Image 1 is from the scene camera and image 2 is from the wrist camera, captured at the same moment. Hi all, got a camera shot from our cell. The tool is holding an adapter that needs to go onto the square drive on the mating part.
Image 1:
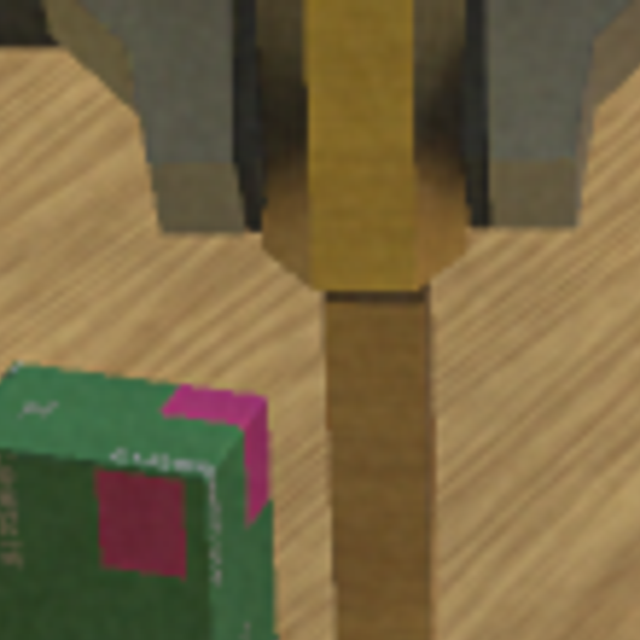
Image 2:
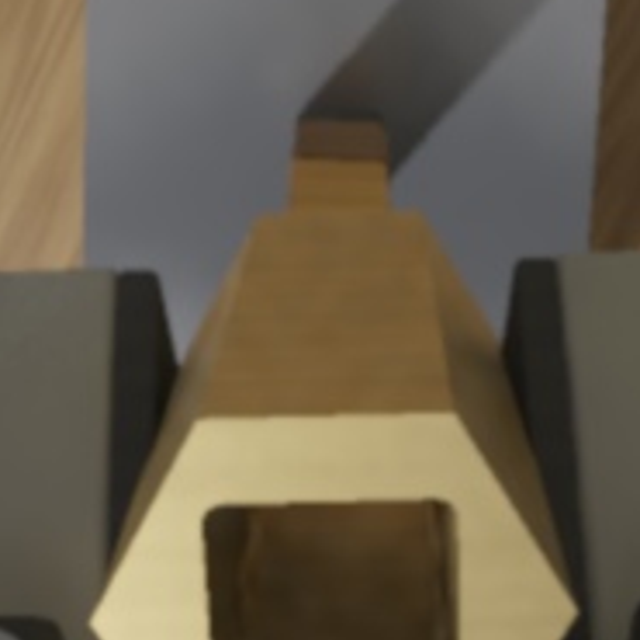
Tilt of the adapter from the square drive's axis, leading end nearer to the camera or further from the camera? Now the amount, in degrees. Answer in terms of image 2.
Nearer, 1°

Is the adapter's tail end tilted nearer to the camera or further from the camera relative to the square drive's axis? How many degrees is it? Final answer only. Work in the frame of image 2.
Further, 1°

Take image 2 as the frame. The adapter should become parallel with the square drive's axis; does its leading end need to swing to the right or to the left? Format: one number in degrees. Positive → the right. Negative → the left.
-1

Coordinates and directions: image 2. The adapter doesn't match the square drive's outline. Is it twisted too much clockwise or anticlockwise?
anticlockwise

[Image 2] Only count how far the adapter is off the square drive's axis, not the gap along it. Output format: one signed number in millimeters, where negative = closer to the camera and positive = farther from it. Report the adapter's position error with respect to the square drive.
-6

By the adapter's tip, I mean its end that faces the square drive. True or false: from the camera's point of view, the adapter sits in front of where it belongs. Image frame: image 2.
True
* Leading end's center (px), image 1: (366, 254)
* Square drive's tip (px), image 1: (376, 281)
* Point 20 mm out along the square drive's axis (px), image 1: (370, 84)
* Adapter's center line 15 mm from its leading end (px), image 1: (363, 104)
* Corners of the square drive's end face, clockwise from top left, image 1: (331, 257), (431, 260), (423, 305), (321, 303)
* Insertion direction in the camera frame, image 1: [-0.02, 0.81, 0.58]
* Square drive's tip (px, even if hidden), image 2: (334, 406)
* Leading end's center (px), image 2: (343, 346)
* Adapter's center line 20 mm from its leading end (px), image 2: (339, 459)
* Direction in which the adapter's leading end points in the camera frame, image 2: [-0.01, -0.33, 0.94]
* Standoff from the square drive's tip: 6 mm
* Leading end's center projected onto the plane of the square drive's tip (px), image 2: (343, 323)
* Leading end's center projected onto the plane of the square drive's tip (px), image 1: (368, 308)

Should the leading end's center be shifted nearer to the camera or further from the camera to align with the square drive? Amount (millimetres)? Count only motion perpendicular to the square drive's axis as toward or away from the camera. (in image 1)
Further, 5 mm

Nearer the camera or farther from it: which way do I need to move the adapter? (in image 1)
Farther from it.
